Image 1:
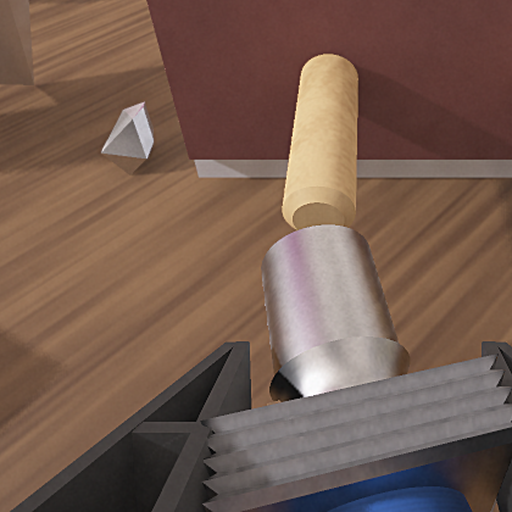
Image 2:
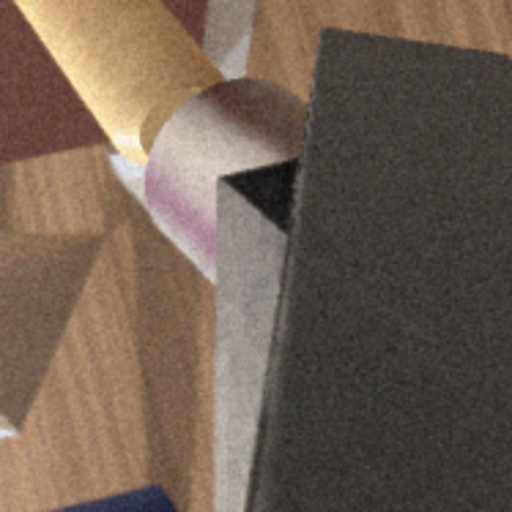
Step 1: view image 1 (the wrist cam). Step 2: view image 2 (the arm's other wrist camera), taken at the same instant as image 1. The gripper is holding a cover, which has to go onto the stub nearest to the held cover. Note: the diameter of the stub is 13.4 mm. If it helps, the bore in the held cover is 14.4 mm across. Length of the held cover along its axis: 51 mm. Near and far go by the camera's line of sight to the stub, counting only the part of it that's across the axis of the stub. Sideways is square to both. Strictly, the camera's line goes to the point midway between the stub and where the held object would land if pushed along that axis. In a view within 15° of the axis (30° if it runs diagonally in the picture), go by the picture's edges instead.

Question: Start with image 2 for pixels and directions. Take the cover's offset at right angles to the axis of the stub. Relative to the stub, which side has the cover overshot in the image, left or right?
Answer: Right
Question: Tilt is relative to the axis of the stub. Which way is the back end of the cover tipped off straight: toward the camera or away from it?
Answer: The back end is tipped toward the camera.
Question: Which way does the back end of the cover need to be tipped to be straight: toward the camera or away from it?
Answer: The back end needs to be tipped away from the camera.
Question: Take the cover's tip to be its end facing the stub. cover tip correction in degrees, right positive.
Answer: 7
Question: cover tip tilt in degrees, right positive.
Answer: -7
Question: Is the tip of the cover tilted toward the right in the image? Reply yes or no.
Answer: no
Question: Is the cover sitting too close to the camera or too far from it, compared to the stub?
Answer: Too far
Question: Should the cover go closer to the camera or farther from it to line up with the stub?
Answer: Closer
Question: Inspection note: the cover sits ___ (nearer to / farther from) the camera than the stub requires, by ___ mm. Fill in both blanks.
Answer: Farther from, 1 mm
